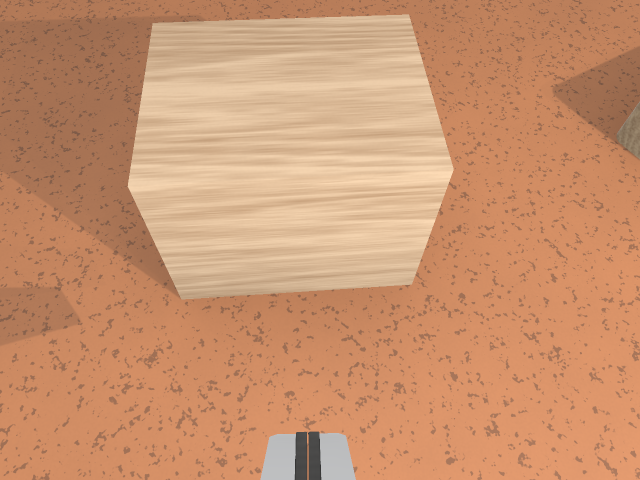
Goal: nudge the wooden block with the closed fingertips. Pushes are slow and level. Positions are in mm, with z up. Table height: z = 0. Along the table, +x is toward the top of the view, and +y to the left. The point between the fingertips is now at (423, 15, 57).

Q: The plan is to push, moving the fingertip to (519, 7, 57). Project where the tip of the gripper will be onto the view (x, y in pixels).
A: (339, 93)

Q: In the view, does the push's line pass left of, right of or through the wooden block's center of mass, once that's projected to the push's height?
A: Right of it

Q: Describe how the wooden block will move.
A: It slides, and turns counterclockwise by about 20° (seen from above).
